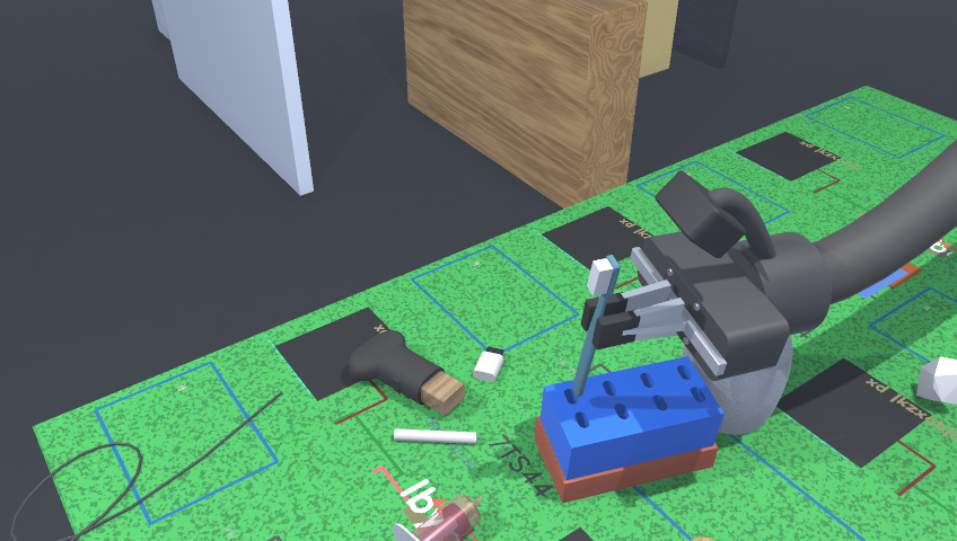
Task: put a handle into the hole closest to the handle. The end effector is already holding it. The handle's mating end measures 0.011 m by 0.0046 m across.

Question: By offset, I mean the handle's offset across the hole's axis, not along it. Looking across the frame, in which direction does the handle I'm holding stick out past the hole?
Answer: To the right.

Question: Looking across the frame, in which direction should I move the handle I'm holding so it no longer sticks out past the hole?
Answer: To the left.

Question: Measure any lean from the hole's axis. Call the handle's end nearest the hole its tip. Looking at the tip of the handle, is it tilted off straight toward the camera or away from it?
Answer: Away

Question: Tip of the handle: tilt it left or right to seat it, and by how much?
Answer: Right by 4.3°

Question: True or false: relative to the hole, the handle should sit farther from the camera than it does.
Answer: True
